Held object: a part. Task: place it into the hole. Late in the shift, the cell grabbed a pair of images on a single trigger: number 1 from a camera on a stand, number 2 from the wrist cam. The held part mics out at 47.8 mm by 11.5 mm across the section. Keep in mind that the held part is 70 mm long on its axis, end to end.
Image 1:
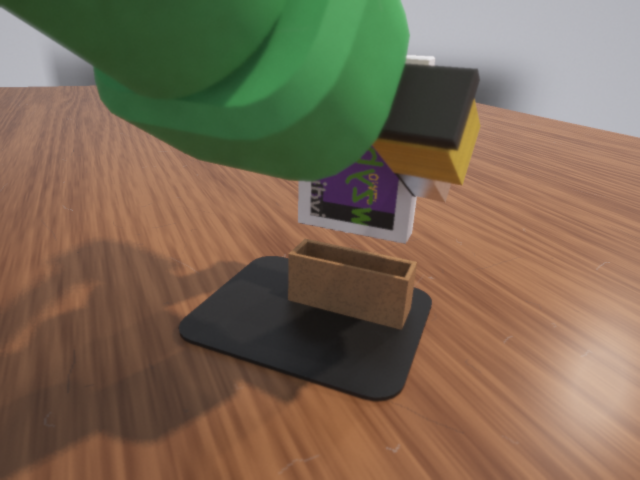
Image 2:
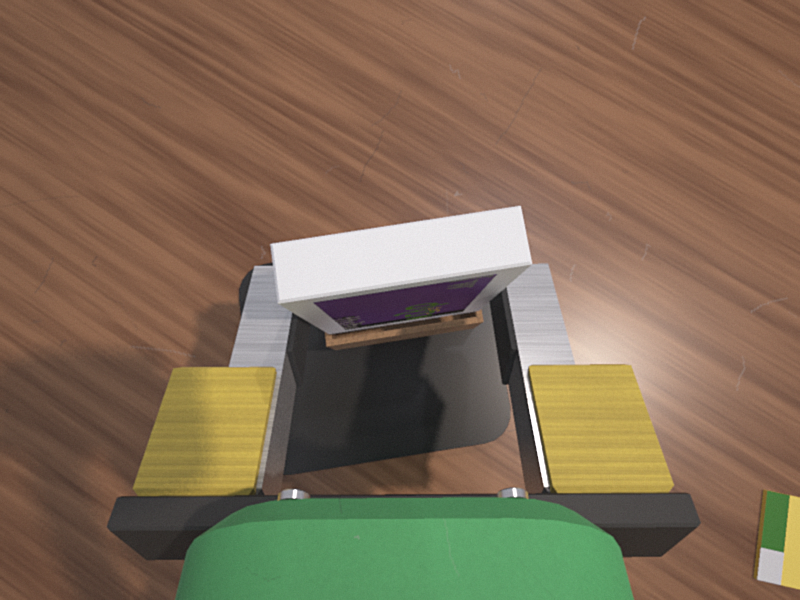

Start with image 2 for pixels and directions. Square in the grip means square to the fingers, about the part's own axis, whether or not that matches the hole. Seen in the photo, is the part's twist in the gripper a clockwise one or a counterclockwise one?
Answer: It's a counterclockwise twist.
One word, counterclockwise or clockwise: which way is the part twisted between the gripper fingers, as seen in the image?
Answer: counterclockwise
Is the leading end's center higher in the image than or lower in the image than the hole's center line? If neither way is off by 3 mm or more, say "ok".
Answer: ok
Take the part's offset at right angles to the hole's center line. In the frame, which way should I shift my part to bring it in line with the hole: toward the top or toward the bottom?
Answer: top
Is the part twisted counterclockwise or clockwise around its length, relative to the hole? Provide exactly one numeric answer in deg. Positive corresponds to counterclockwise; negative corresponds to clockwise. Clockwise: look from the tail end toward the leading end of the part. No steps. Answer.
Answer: 0
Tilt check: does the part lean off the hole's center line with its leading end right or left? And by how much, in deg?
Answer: 0°
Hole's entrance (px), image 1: [352, 257]
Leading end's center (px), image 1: [353, 228]
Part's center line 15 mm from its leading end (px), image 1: [356, 195]
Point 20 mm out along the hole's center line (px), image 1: [355, 216]
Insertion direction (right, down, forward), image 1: [-0.04, 0.90, 0.43]
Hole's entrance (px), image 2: [401, 308]
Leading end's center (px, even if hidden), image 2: [401, 304]
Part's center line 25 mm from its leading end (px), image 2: [401, 292]
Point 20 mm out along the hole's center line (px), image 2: [401, 299]
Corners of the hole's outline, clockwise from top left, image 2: [326, 299], [469, 277], [476, 316], [332, 339]
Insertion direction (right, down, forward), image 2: [0.00, 0.15, 0.99]
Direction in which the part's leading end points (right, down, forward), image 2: [0.00, 0.15, 0.99]
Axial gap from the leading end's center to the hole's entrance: 14 mm
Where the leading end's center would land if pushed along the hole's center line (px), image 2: [401, 310]
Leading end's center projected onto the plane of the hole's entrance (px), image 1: [351, 258]
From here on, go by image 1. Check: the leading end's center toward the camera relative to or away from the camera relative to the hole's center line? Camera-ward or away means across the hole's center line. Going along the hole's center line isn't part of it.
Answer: Toward
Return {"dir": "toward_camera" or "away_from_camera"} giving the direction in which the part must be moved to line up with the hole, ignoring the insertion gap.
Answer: {"dir": "away_from_camera"}
